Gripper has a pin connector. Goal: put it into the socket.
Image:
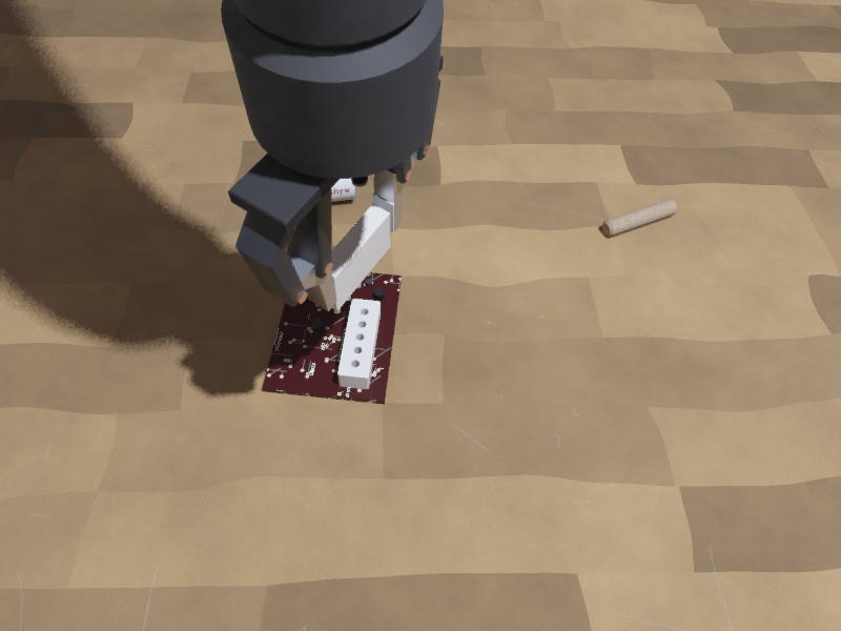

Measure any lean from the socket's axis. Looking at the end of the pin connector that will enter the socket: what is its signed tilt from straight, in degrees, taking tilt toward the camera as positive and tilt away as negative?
-7°

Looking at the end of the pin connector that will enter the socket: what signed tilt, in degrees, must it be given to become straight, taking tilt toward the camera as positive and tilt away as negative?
7°

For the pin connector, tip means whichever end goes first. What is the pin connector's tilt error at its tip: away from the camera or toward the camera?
The tip is off by 7° away from the camera.

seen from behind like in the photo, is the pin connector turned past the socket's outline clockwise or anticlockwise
clockwise

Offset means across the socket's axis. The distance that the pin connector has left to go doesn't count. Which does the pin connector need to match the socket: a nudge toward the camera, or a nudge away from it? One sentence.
It needs a nudge toward the camera.
